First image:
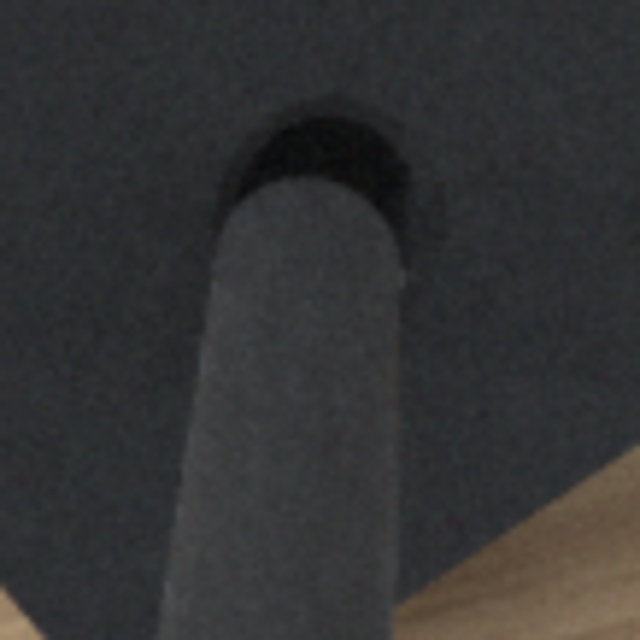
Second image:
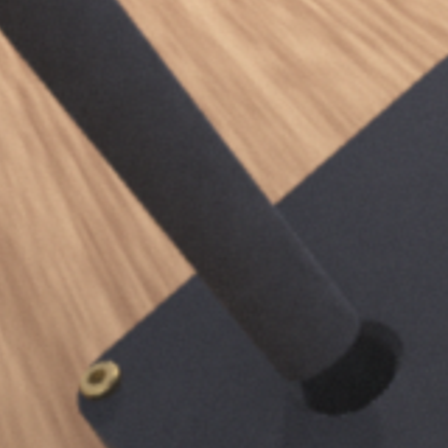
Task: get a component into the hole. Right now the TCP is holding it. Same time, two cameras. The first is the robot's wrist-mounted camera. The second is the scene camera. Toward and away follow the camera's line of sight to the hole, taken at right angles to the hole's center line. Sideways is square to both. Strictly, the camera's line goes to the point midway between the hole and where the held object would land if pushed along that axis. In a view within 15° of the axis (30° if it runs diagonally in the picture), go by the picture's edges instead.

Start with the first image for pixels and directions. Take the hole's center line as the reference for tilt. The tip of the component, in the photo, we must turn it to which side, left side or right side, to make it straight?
left
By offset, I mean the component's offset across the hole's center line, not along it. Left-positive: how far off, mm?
2 mm
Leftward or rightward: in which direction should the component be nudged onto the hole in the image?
Rightward
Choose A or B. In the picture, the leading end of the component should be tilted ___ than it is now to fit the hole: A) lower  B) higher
A
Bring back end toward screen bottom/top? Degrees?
Toward screen top, 11°
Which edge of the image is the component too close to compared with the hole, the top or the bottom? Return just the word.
bottom
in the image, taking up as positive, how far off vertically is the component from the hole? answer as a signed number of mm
-2 mm
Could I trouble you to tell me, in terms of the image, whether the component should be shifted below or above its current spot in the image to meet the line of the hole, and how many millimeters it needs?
Above, 2 mm
